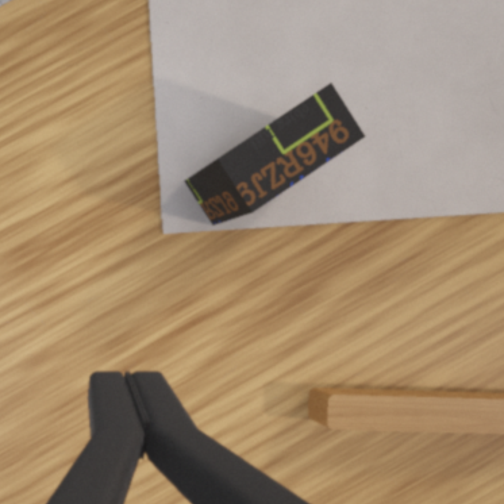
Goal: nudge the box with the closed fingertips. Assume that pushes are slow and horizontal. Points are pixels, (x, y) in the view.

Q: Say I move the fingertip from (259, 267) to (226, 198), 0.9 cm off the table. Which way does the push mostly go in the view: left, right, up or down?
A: up

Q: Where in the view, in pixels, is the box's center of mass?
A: (266, 160)

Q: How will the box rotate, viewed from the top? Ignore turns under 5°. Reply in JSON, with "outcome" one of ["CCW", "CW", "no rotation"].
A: {"outcome": "CW"}
